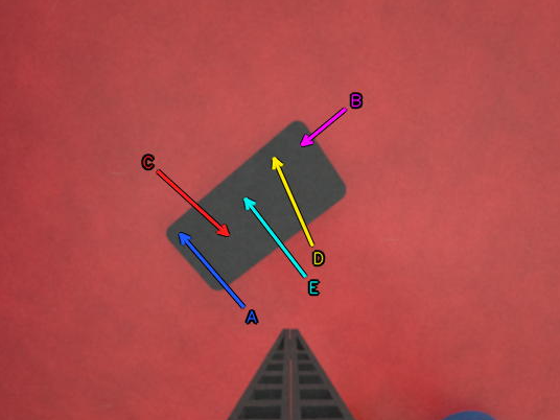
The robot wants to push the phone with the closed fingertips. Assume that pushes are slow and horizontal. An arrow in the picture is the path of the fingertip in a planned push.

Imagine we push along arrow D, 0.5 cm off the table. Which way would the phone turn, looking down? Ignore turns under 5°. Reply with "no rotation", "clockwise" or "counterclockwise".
counterclockwise
